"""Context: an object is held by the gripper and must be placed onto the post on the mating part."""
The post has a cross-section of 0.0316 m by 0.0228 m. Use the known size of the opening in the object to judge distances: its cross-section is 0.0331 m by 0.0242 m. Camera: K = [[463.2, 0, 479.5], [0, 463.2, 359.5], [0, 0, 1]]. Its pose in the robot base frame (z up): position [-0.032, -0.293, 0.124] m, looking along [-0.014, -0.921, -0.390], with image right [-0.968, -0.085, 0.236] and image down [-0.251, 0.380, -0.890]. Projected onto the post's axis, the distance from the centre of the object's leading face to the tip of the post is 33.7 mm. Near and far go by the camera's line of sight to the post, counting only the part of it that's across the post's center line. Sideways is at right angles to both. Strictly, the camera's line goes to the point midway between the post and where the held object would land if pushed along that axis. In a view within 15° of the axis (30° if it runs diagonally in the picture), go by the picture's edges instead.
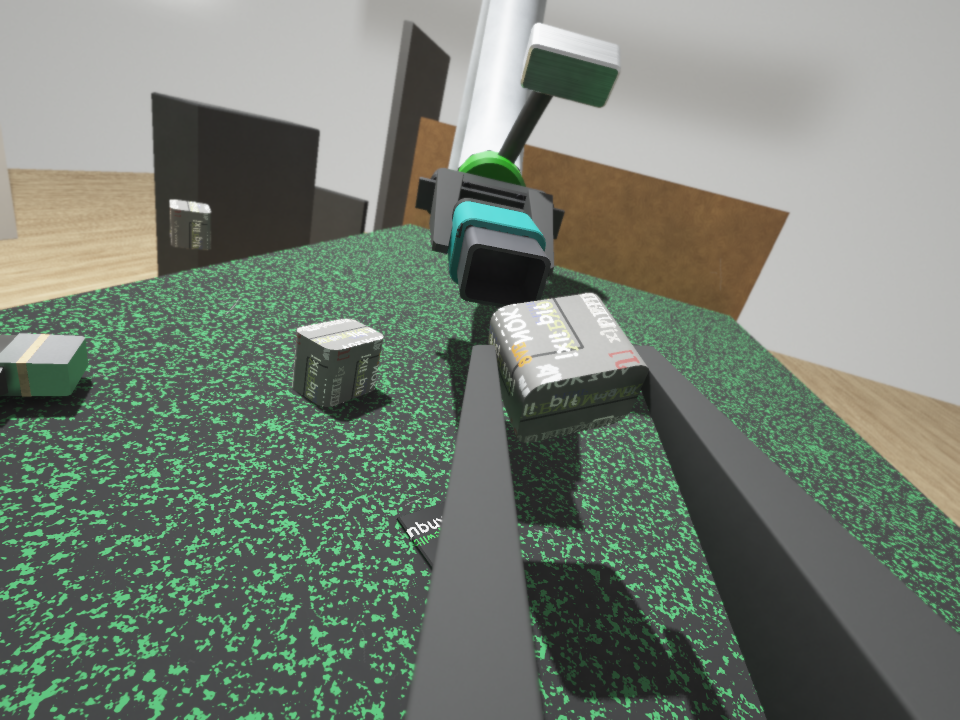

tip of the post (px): [504, 279]
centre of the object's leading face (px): [542, 331]
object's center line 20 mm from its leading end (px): [566, 377]
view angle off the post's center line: 22°
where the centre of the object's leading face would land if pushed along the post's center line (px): [524, 291]

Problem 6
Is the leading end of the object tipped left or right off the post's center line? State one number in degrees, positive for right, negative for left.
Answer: -4

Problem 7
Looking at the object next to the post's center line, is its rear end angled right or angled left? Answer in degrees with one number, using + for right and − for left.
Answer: +4

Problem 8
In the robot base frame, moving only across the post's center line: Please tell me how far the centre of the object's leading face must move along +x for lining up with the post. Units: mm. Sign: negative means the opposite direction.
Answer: +8.7

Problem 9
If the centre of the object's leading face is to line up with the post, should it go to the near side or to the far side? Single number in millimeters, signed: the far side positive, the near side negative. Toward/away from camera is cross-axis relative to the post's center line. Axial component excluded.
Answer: -7.9

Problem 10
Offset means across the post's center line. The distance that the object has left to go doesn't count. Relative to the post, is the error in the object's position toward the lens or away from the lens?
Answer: Away from the lens

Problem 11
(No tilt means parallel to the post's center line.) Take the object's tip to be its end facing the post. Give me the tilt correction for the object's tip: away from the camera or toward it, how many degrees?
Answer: Away from the camera, 21°

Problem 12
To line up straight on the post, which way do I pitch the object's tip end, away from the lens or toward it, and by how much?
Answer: Away from the lens, 21°

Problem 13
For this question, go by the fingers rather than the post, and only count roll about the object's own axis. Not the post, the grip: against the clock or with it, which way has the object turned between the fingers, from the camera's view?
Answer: with

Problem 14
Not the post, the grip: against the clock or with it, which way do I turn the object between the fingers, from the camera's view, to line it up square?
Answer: against

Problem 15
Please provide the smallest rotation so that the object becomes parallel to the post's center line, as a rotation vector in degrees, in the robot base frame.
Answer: [14, 1, -16]

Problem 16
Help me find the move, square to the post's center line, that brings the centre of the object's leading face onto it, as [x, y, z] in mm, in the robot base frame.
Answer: [8.7, 2.0, 3.2]

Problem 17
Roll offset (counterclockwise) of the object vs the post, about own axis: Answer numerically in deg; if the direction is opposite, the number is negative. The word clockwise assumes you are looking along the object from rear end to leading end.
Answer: +12

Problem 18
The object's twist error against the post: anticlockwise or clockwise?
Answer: The twist error is anticlockwise.

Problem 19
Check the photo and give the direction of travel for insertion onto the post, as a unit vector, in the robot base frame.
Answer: [0.19, -0.98, 0.10]
